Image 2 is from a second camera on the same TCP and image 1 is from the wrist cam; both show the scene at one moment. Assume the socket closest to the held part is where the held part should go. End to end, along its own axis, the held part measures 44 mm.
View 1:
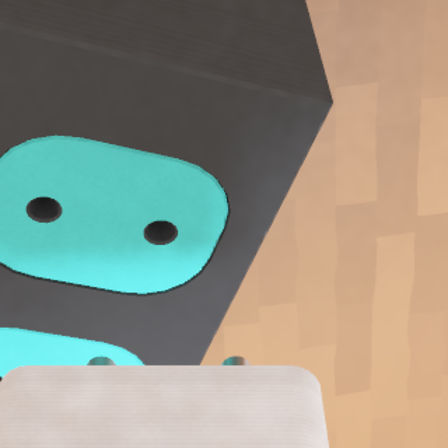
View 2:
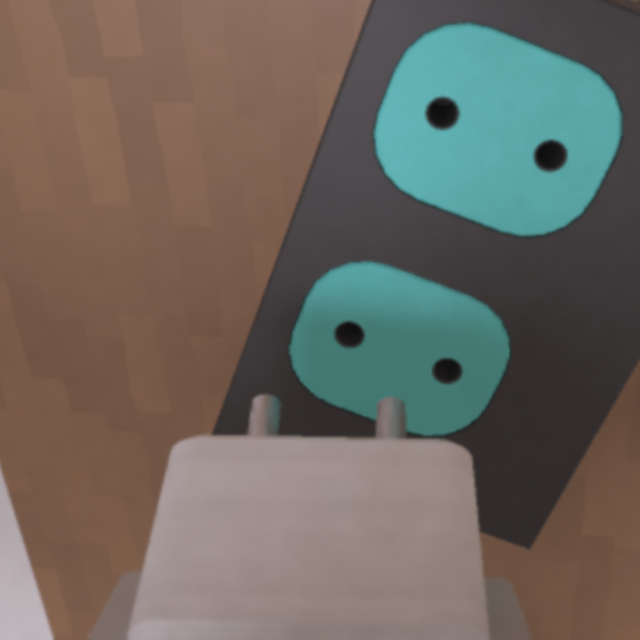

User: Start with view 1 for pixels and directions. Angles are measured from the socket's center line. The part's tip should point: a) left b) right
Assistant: a

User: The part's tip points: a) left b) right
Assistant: b

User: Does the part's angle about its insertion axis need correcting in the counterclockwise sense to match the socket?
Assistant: No.

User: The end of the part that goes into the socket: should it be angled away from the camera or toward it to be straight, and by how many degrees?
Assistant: Toward the camera, 16°

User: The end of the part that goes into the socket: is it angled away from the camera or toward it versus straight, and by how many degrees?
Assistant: Away from the camera, 16°

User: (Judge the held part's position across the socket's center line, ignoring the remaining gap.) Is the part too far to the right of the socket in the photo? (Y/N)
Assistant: Y

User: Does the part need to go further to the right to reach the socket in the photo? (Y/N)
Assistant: N

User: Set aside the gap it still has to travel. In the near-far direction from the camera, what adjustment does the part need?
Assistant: Move it nearer the camera.
